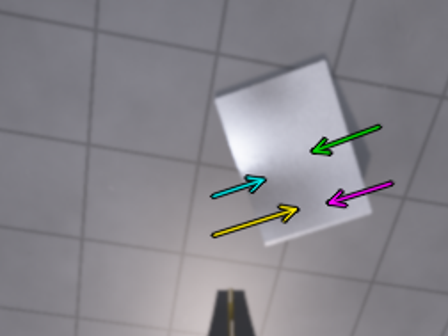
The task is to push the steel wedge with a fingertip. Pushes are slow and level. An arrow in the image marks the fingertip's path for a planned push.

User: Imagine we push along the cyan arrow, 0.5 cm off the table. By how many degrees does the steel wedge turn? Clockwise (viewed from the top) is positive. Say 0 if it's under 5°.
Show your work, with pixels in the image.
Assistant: The push goes from (213, 196) to (262, 180).
In the image, it goes mostly right.
The center of mass is at (298, 170).
The push's line passes through the center of mass.
Pushing right, through the center of mass, slides it with almost no turn.
Answer: 0
